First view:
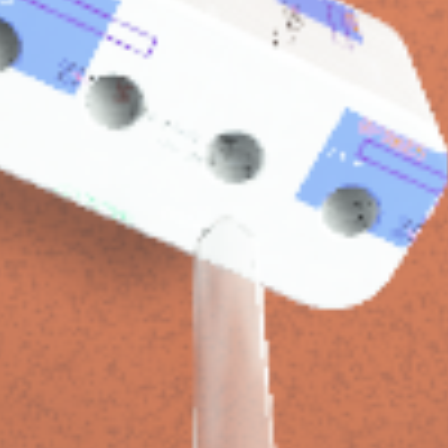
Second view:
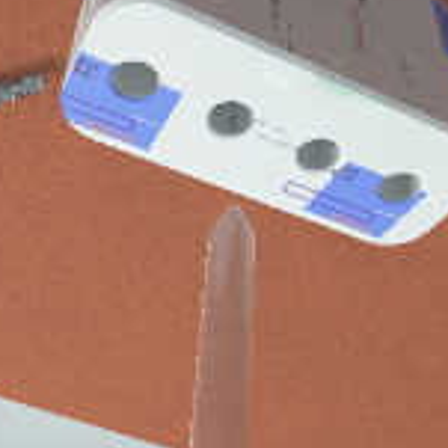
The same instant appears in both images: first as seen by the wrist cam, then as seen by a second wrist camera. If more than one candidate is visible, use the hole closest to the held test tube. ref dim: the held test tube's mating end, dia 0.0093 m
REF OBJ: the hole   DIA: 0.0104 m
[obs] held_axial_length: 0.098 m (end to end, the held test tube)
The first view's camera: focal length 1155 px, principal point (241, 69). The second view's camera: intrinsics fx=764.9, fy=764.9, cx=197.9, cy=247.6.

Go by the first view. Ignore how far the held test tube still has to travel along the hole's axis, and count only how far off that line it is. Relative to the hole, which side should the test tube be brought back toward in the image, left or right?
Right

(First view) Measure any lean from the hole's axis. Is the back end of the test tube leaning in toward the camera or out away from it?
away

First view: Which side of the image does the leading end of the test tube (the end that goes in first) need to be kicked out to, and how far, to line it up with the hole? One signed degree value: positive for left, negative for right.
-2°
